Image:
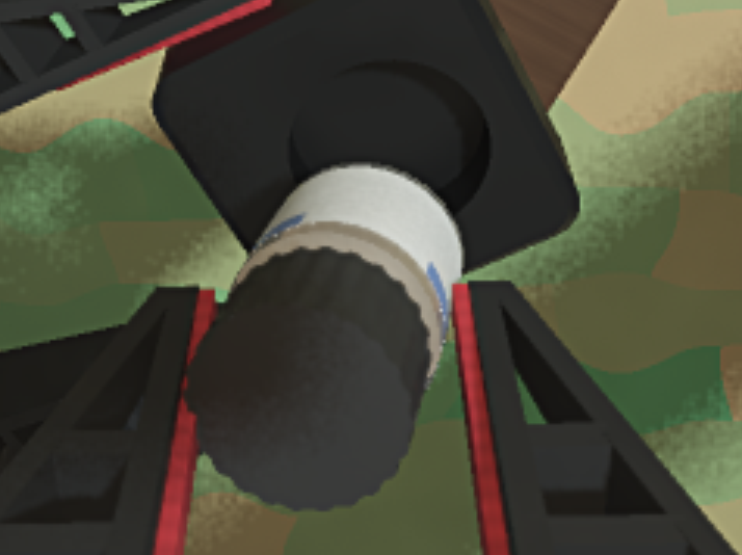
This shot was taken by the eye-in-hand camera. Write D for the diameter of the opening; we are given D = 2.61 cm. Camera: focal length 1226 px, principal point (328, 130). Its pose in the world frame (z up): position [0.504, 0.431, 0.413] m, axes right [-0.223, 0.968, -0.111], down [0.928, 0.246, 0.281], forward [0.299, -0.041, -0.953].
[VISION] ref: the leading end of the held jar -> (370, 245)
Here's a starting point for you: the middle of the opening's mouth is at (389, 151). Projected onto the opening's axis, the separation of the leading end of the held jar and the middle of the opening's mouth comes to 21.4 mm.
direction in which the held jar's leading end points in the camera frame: [0.21, -0.31, 0.93]
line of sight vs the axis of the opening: 30 degrees
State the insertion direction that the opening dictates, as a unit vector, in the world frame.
[-0.18, -0.14, -0.97]
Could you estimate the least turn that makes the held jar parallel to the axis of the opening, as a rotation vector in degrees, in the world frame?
[-13, 8, 1]
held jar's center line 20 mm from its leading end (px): (333, 326)
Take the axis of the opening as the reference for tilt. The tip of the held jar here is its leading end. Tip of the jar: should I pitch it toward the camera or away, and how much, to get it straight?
Toward, 11°
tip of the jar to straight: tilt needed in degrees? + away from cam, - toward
-11°
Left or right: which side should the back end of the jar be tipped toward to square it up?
Right
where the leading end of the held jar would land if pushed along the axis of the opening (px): (366, 152)
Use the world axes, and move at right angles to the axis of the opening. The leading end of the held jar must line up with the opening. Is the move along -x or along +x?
-x
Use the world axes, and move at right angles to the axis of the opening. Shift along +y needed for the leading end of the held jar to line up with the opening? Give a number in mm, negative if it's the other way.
+2.8
